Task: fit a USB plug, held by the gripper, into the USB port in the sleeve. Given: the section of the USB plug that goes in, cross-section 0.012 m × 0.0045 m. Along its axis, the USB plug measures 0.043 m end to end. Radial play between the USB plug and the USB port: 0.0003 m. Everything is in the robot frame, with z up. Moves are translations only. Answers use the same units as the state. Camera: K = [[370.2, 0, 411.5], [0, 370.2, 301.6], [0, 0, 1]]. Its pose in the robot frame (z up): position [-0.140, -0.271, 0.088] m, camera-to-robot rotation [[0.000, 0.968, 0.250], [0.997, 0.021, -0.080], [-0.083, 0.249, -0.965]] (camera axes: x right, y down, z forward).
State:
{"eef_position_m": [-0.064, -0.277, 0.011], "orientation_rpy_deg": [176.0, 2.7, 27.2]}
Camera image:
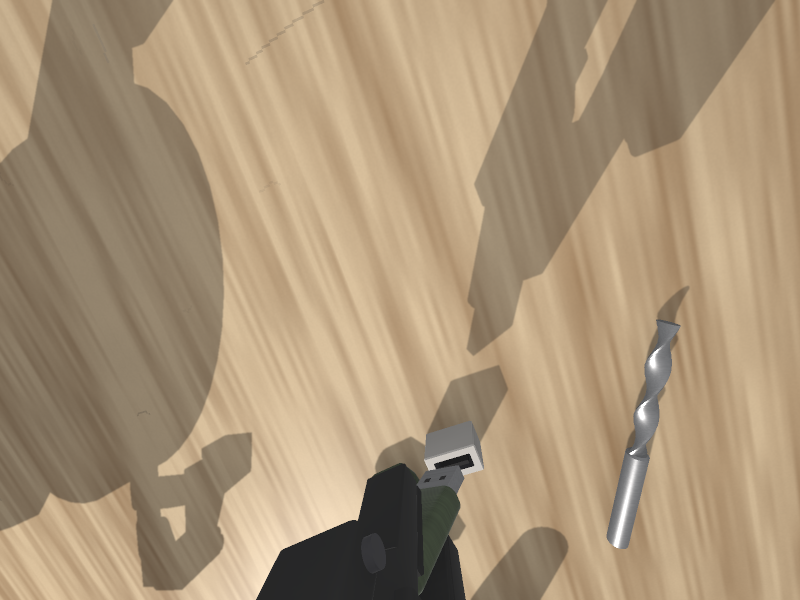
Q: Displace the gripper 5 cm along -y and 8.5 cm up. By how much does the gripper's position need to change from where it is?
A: [0.000, -0.050, 0.085]
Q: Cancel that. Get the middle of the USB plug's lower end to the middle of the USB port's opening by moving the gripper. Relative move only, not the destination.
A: [0.003, 0.003, -0.009]
